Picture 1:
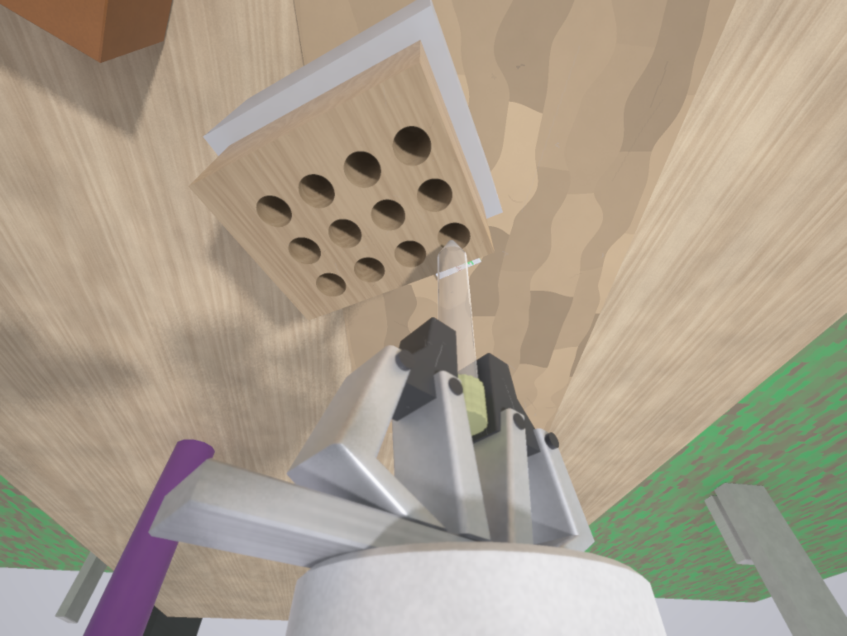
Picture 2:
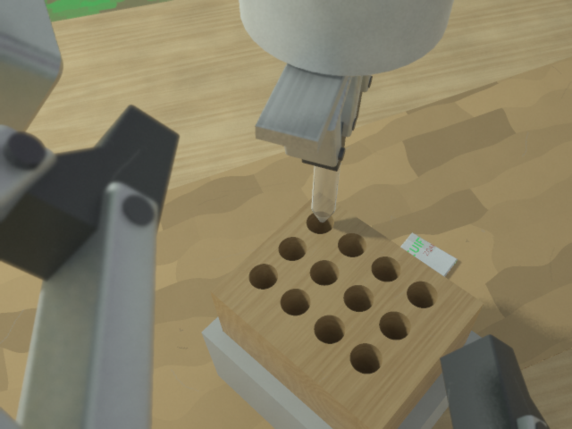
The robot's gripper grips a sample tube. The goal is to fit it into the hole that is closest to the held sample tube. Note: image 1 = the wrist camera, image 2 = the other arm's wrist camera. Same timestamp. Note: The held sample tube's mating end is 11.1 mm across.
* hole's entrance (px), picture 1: (453, 237)
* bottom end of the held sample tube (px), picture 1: (451, 242)
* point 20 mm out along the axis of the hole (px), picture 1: (457, 266)
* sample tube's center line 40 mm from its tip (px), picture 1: (454, 313)
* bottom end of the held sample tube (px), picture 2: (322, 220)
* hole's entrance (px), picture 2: (320, 222)
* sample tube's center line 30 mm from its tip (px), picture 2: (326, 180)
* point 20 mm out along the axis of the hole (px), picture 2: (319, 197)
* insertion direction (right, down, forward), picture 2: [0.05, 0.58, 0.81]
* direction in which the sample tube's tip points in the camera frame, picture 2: [0.00, 0.59, 0.81]
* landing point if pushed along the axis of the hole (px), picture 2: (322, 224)
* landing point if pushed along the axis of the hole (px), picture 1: (450, 238)
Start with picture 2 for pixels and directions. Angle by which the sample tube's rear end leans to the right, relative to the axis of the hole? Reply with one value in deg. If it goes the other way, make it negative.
3
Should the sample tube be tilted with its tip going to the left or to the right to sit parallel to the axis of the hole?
right
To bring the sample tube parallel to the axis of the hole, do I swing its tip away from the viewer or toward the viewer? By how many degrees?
0°
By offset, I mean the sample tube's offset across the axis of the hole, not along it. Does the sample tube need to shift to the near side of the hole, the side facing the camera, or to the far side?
far
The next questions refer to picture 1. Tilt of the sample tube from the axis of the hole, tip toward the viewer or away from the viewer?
toward
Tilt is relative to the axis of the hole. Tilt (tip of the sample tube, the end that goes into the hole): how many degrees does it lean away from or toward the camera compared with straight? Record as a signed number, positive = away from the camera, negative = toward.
-3°
